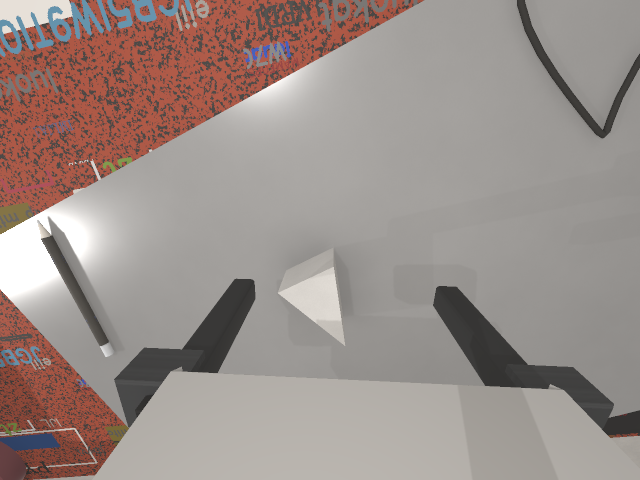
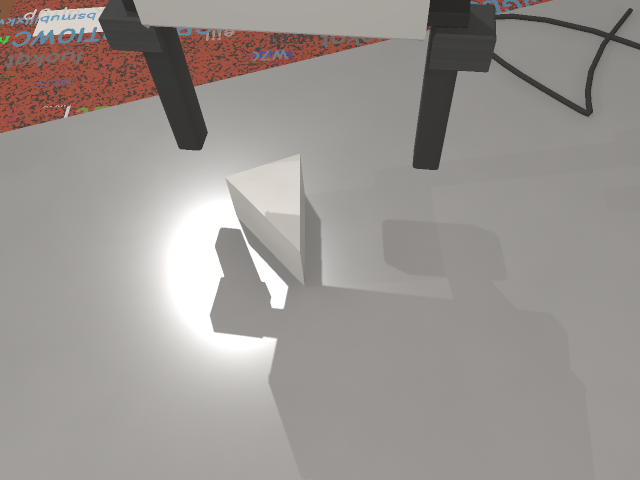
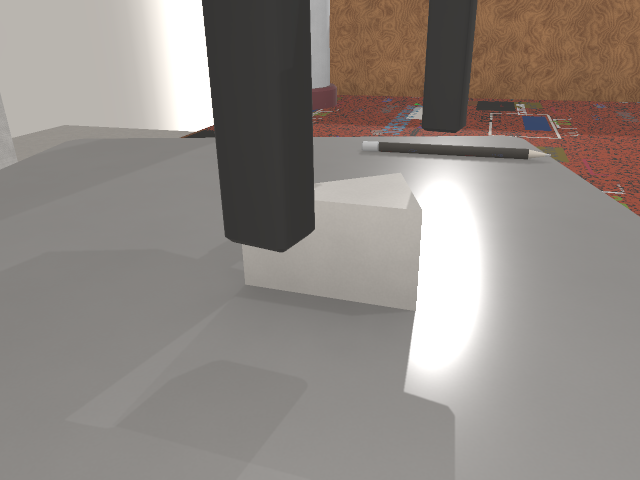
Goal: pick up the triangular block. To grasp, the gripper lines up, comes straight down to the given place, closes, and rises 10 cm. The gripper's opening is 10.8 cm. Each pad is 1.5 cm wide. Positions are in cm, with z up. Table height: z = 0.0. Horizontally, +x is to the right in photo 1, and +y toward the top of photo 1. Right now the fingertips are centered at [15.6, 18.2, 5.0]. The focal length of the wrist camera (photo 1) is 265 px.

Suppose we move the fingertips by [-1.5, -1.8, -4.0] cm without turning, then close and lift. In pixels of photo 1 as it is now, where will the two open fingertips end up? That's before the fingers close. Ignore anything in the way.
[252, 284] and [391, 289]

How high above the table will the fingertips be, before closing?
1.0 cm

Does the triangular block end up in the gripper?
Yes.

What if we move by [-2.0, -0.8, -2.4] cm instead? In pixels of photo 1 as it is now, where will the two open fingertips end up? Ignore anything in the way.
[237, 281] and [389, 286]

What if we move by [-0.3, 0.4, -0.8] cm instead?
[254, 277] and [425, 283]

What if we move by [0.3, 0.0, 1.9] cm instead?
[251, 306] and [451, 314]

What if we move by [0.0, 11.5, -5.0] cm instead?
[262, 95] and [430, 97]

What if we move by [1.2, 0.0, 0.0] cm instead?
[274, 289] and [453, 296]

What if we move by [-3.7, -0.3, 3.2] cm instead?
[167, 324] and [380, 333]

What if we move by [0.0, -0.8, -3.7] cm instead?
[269, 273] and [414, 279]

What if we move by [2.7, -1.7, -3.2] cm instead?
[304, 288] and [452, 294]
